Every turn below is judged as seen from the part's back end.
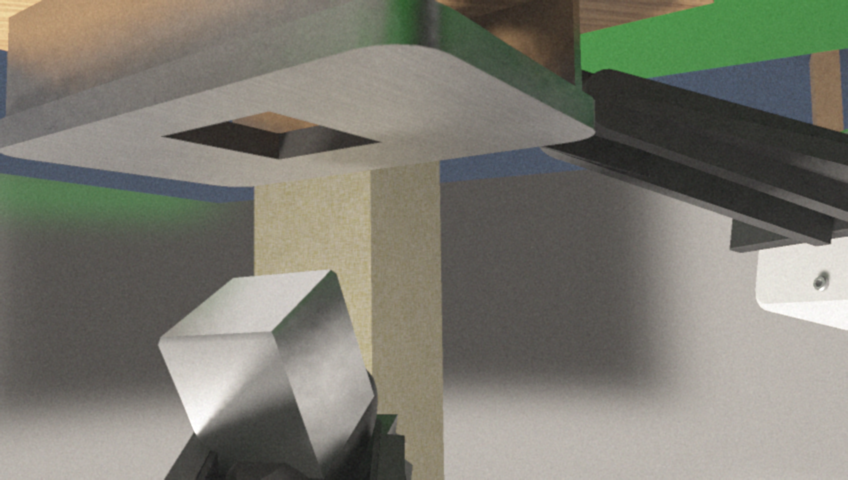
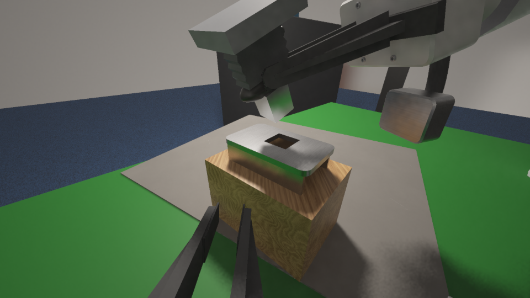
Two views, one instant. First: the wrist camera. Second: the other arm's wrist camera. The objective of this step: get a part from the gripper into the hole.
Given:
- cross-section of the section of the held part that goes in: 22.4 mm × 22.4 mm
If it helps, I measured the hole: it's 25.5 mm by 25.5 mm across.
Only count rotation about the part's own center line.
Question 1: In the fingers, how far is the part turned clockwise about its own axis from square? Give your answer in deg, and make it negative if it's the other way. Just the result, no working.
-19
